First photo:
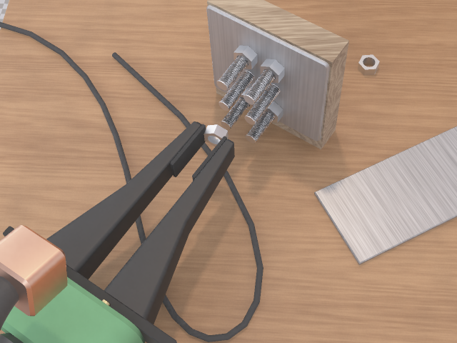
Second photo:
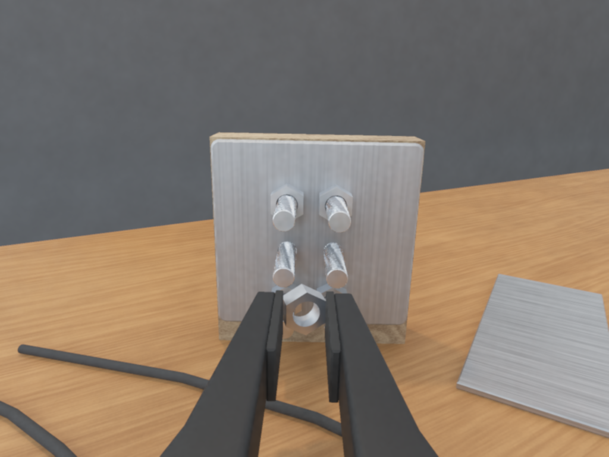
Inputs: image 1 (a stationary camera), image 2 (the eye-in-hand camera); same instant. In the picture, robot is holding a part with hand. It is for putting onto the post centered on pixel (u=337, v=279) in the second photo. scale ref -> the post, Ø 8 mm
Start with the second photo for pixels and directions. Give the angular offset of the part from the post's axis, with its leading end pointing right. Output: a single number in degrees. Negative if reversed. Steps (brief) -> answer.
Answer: Leading end at (301, 304)
10 mm back along its center line: (309, 319)
If it were straight, that would be at (300, 319)
The difference has a component of 8.6 px right
At about 3.29 px/mm, that's 8.6 / 3.29 = 2.6 mm
Its back end leans asin(2.6 / 10) = 15° that way, so its leading end points left
So: -15
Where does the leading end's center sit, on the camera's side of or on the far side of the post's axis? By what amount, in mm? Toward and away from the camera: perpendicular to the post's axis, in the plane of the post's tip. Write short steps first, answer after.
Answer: The second photo: leading end at (301, 304), post at (337, 279)
The first photo: leading end at (218, 131), post at (249, 120)
Let g be the gap along the axis, d the offset away from the second photo's camera, and s the offset to the right in the second photo
s ≈ -12.7 mm
In the second photo it looks 6.5 mm out along the axis: 0.41 g + 0.91 d + 0.09 s = 6.5
In the first photo it looks 16.9 mm out along the axis: 0.89 g + 0.41 d - 0.2 s = 16.9
Solving: g = 15.5 mm, d = 1.4 mm
So: 1.4 mm to the far side
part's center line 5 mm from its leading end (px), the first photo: (215, 137)
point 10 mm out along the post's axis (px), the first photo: (240, 132)
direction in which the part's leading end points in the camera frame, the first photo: [0.33, -0.81, 0.48]
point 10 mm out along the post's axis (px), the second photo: (339, 291)
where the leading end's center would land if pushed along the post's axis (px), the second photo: (301, 284)
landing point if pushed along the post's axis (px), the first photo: (232, 113)
